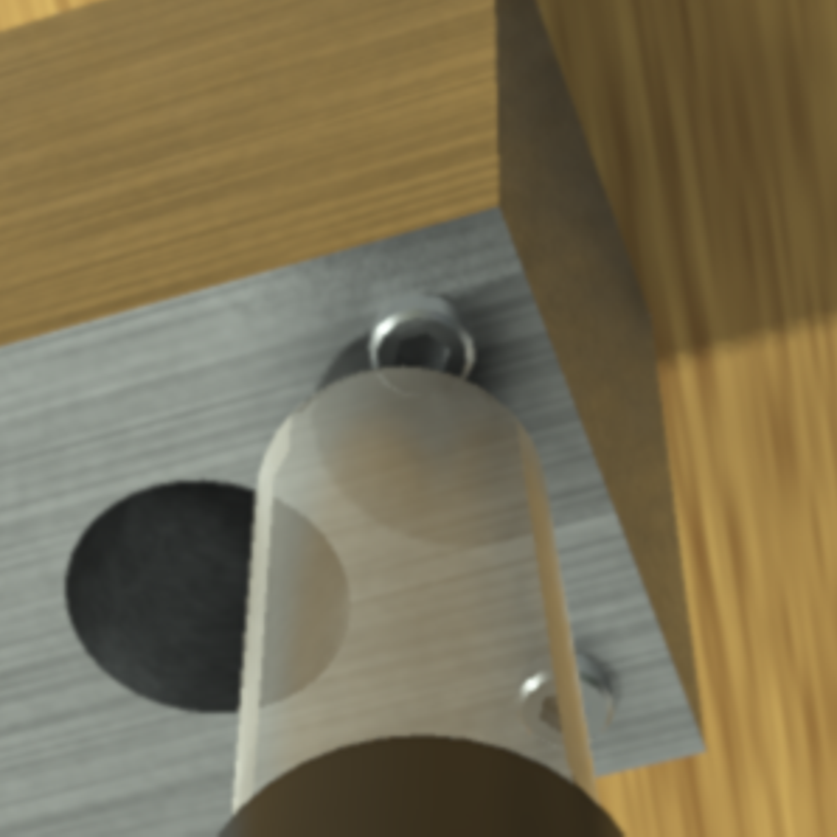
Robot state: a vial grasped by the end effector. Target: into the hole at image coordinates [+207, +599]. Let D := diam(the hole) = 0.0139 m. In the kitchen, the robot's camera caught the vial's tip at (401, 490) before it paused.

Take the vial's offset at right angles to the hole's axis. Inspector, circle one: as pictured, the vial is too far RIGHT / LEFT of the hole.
Right
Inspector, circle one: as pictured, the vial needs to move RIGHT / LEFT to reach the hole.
Left
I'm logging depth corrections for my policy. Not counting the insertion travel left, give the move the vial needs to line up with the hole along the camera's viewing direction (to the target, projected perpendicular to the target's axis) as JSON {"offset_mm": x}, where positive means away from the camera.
{"offset_mm": 10.4}
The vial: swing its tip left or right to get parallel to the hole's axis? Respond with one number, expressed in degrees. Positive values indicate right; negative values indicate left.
2
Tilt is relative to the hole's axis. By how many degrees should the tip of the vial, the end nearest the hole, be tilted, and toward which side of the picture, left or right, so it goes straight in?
2° to the right
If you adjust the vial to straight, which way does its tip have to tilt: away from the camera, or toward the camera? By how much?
Toward the camera, 9 degrees
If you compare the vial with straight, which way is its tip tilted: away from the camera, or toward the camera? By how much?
Away from the camera, 9 degrees
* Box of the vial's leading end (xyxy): [272, 371, 530, 606]
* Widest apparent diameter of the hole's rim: 287 px
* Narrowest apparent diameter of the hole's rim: 231 px
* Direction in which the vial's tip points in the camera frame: [0.02, -0.22, 0.97]
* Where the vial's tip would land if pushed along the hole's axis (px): (403, 439)
